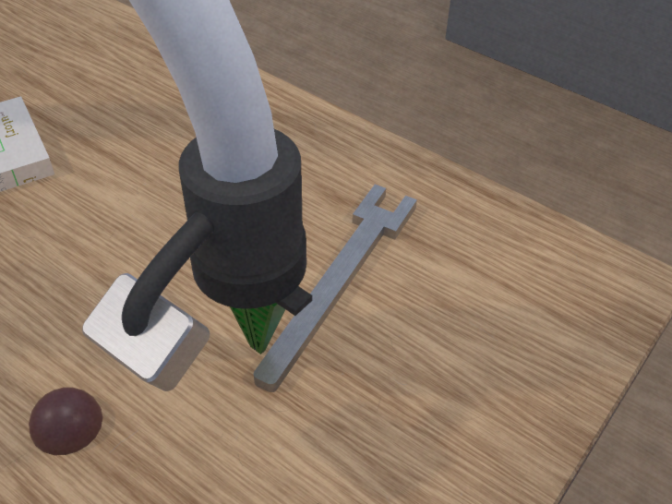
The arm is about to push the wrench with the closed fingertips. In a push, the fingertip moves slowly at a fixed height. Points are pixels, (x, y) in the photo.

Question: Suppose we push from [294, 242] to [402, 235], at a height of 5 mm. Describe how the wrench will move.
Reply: It slides, and turns clockwise by about 20° (seen from above).
